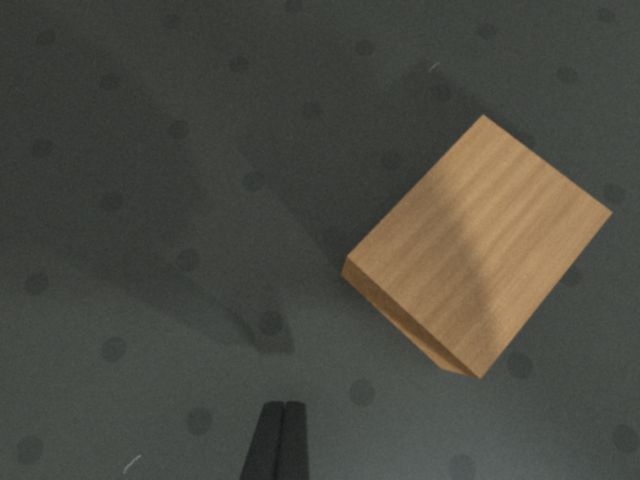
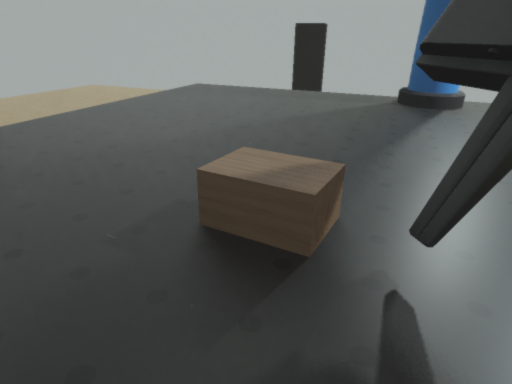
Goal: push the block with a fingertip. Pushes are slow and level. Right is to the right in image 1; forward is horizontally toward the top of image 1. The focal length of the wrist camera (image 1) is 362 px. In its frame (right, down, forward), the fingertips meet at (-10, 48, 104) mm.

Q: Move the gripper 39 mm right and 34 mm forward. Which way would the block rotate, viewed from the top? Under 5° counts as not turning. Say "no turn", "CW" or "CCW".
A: no turn
